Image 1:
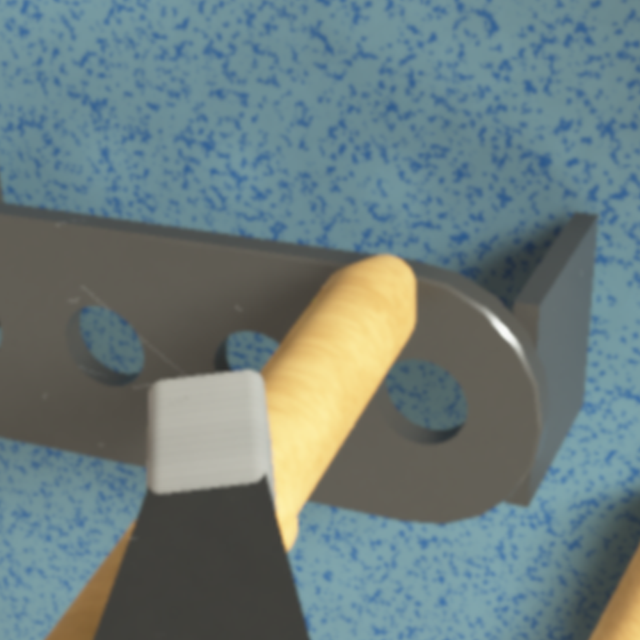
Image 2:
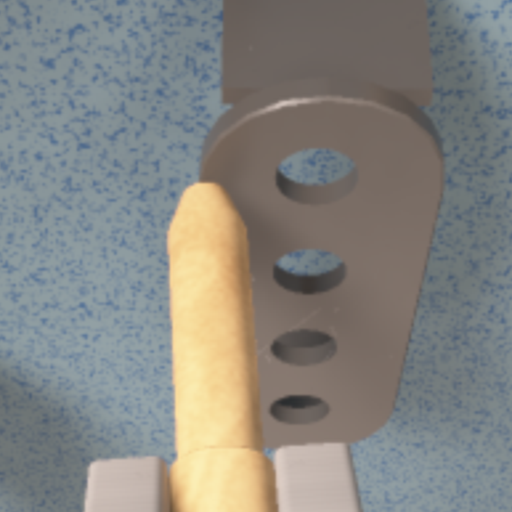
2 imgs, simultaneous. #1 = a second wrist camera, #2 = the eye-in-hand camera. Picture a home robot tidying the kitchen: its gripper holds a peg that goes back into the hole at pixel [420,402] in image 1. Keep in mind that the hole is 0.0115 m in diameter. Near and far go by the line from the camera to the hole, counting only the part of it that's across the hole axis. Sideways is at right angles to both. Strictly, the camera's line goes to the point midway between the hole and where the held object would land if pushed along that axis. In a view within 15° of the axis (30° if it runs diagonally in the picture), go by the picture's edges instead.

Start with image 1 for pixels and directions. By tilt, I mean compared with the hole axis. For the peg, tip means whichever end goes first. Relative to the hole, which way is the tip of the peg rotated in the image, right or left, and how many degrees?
Left, 3 degrees

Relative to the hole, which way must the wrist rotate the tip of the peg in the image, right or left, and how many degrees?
Right, 3 degrees

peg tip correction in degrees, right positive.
3

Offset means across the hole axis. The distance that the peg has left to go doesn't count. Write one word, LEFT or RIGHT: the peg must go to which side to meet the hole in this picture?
RIGHT

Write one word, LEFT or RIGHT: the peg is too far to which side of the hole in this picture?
LEFT

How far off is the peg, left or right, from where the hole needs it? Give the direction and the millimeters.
11.7 mm left

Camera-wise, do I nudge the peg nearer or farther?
farther

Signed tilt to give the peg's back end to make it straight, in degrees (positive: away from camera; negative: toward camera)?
-3°

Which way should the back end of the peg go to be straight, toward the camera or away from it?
Toward the camera, by 3°.

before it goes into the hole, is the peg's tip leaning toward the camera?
yes
